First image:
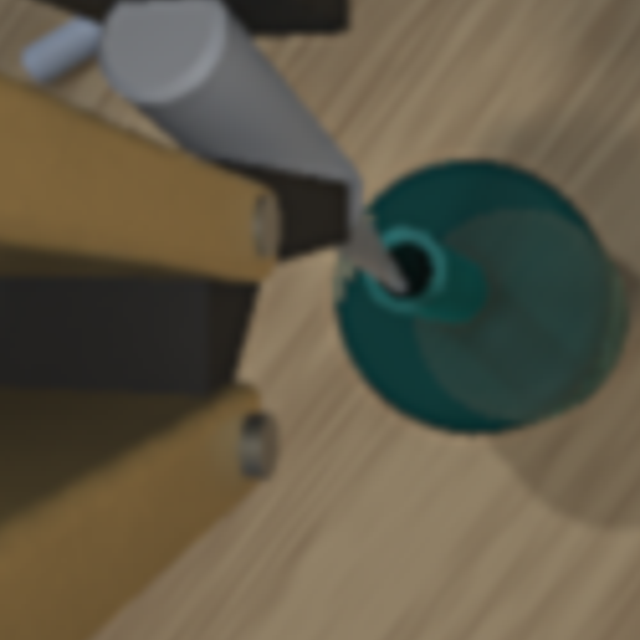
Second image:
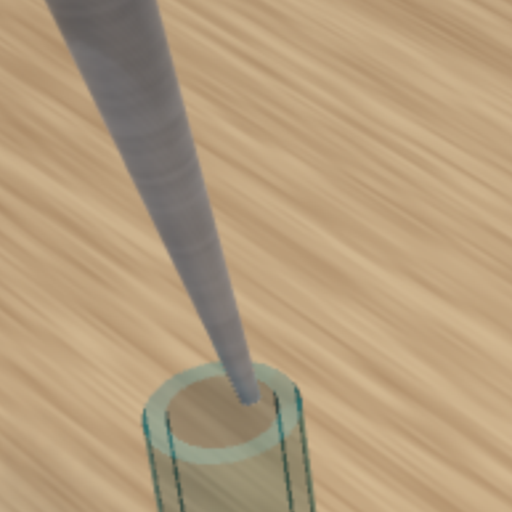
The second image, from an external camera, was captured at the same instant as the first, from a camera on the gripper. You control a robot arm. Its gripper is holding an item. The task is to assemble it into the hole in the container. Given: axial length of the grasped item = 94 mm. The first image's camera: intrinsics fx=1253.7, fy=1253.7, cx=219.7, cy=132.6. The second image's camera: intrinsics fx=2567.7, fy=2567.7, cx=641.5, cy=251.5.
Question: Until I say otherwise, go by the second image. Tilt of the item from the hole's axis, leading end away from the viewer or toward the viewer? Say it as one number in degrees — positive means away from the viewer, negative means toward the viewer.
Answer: -2
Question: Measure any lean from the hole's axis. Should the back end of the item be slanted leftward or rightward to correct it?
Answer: It should be slanted rightward.
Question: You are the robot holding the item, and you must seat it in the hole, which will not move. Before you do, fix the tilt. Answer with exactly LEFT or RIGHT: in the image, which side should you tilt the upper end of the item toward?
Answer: RIGHT
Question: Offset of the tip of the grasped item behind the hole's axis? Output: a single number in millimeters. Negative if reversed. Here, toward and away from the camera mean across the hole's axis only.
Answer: -1.1
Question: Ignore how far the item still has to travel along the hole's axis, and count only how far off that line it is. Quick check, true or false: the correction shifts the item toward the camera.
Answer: False
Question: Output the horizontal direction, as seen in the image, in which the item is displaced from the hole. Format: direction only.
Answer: right
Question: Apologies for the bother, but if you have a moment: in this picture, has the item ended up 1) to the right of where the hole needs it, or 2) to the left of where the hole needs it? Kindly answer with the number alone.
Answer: 1
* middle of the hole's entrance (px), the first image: (404, 270)
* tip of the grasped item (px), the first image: (400, 286)
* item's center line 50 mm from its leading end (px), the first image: (304, 186)
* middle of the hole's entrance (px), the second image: (222, 410)
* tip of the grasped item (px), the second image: (250, 398)
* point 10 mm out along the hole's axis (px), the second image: (207, 314)
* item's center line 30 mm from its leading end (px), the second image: (136, 91)
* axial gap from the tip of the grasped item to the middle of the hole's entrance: 1.8 mm
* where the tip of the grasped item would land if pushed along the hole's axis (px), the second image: (253, 415)
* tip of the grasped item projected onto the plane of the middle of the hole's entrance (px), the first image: (403, 287)
